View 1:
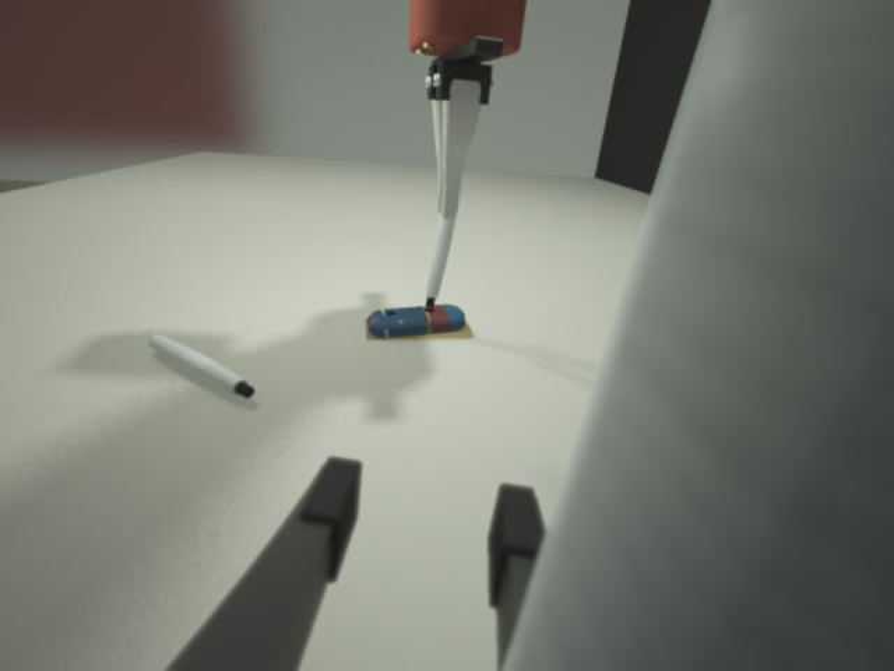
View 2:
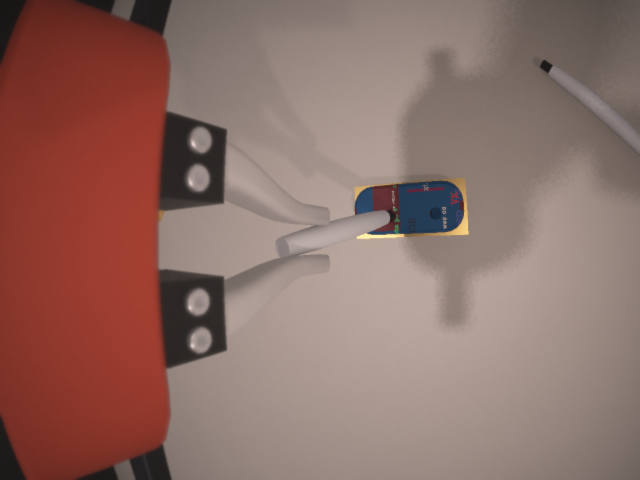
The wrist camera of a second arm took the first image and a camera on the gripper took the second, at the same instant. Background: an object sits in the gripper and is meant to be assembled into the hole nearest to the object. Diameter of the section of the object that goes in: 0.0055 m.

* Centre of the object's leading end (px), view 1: (429, 306)
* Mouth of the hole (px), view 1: (429, 310)
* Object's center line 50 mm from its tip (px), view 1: (446, 225)
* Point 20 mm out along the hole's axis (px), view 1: (429, 279)
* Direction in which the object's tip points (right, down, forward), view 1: [-0.22, 0.95, 0.22]
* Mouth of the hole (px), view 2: (390, 216)
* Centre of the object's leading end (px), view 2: (389, 215)
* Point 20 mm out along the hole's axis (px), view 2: (380, 213)
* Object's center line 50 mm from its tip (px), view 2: (328, 234)
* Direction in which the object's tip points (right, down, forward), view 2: [0.66, -0.20, 0.73]
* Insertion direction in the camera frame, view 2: [0.46, -0.02, 0.89]
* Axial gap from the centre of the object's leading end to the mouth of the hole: 3 mm
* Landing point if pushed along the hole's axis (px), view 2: (390, 216)
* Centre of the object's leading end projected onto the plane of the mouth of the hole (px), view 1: (429, 310)
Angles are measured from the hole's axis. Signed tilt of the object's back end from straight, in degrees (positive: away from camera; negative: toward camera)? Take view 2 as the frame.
+12°
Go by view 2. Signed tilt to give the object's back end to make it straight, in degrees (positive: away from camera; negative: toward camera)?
-12°
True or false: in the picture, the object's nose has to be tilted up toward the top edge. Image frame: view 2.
False
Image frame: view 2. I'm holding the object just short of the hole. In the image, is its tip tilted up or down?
Up
